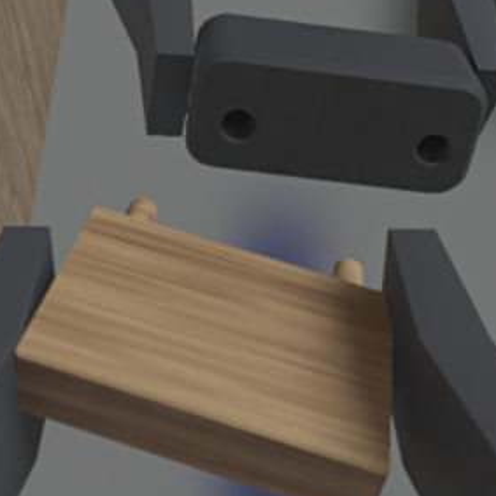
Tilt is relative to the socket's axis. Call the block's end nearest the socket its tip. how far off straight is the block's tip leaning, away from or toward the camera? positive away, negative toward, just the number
+3.6°

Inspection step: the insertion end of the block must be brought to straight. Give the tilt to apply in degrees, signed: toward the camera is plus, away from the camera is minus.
3.6°

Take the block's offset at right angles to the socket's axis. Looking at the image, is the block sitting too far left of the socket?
Yes

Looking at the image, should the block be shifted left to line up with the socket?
No

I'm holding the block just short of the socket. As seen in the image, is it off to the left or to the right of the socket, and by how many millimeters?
To the left, 17.0 mm

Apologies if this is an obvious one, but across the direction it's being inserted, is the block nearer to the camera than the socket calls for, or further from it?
further

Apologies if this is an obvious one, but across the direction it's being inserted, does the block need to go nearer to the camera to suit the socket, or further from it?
nearer

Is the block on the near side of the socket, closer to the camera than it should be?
No

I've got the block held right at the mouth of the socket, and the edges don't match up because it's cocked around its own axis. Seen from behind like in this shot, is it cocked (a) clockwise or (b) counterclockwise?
a

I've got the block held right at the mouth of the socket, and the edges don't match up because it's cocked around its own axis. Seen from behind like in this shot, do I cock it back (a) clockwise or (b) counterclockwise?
b

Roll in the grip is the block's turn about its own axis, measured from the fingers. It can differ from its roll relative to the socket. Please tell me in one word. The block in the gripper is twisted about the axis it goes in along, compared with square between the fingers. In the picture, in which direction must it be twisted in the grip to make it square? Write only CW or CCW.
CCW

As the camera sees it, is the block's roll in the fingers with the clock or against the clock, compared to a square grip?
with the clock

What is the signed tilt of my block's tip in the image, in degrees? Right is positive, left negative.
10.6°
